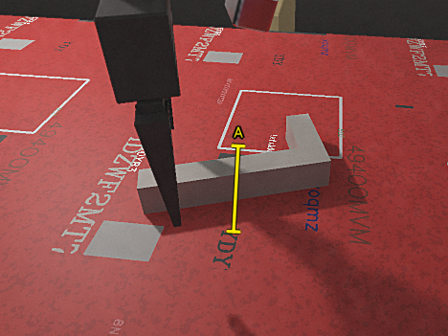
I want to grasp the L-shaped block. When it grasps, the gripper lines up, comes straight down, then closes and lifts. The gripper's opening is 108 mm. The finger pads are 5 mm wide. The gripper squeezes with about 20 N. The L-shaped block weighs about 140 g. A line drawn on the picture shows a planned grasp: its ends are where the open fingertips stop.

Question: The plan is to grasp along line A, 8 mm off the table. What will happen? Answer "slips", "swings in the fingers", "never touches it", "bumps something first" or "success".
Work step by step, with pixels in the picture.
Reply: Open fingertips: (238, 145) and (233, 231)
Way in: clear.
The fingers overlap it by 22 mm from their tips.
Width at the pads: 23 mm
Once gripped, the pads press on it about 10° from head-on.
Weight: about 140 g
Center of mass: (255, 168), 20 mm horizontally from the middle of where it's gripped
The pads can hold that.
Answer: success
